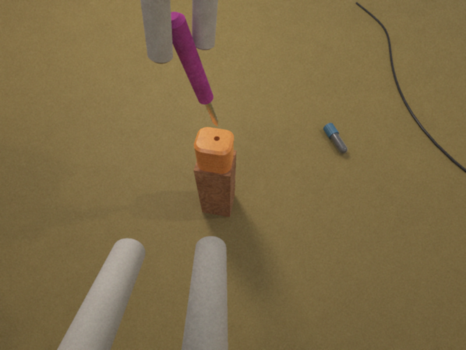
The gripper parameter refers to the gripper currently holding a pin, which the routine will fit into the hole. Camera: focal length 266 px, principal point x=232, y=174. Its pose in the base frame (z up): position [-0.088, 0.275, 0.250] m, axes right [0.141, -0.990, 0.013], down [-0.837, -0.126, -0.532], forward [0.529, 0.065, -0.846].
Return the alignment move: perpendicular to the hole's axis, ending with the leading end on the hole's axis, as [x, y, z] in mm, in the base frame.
[-0.9, 0.6, 0.0]

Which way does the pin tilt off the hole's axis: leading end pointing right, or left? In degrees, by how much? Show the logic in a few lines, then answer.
Leading end at x=217, y=126
50 mm back along its center line: x=193, y=68
If it were straight, that would be at x=213, y=56
The difference has a component of 20.0 px left
At about 2.05 px/mm, that's 20.0 / 2.05 = 9.8 mm
Its upper end leans asin(9.8 / 50) = 11° that way, so its leading end points right
=> 11° right

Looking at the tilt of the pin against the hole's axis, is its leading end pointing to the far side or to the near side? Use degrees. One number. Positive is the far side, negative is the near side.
8

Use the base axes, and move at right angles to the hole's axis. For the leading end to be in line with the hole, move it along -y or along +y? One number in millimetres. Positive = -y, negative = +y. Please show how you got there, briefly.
Move right ≈ -0.8 mm, along [0.22, -0.98, 0.00]
Move to the far side ≈ -0.8 mm, along [0.98, 0.22, 0.00]
y: -0.8 × -0.98 + -0.8 × 0.22 = 0.6 mm
=> -0.6

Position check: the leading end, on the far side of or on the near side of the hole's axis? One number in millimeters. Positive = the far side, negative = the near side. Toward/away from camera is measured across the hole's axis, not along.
0.8

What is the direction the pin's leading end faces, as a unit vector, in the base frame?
[0.18, -0.16, -0.97]

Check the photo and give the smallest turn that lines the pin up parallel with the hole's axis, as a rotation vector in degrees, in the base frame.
[9, 10, 0]
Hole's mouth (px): x=216, y=138
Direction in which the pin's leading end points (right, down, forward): [0.17, 0.39, 0.91]
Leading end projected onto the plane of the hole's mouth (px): x=217, y=137
